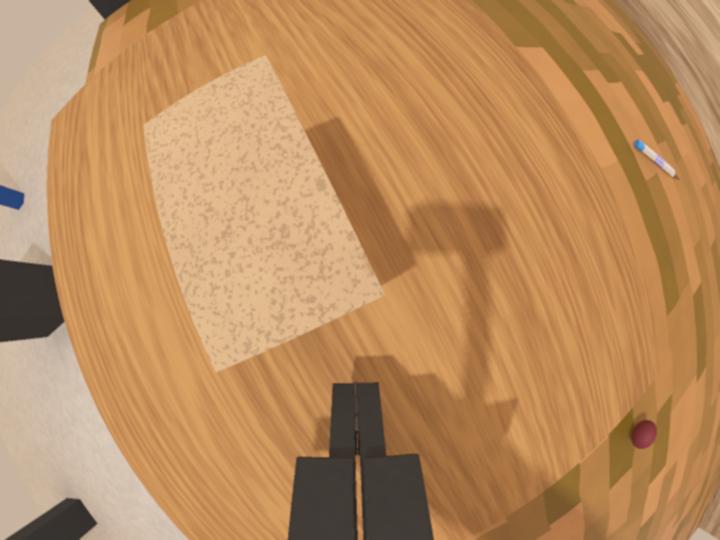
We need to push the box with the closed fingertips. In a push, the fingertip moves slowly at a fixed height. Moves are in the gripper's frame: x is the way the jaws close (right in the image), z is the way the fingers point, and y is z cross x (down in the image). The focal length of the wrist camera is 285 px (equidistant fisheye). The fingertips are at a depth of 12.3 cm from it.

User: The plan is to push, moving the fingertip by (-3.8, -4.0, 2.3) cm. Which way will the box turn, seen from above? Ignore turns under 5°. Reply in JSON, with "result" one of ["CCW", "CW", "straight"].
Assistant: {"result": "CW"}

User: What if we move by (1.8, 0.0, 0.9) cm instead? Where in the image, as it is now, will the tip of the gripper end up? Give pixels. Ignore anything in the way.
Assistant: (392, 381)
